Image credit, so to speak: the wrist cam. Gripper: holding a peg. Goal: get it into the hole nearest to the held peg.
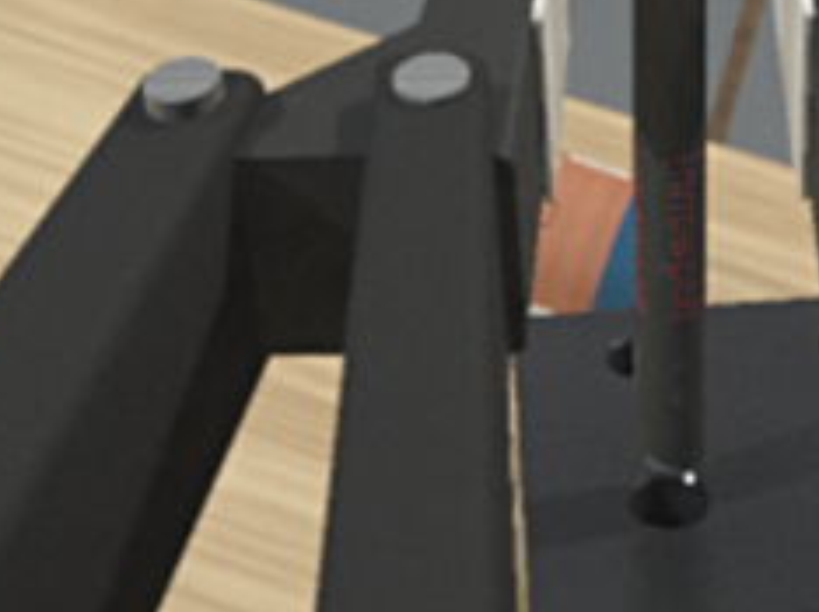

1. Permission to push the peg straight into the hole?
Yes. It's lined up and straight, so push it straight in.
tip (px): (670, 450)
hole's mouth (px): (669, 499)
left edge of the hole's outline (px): (630, 498)
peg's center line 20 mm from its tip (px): (669, 260)
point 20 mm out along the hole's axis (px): (669, 311)
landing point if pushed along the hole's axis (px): (670, 499)
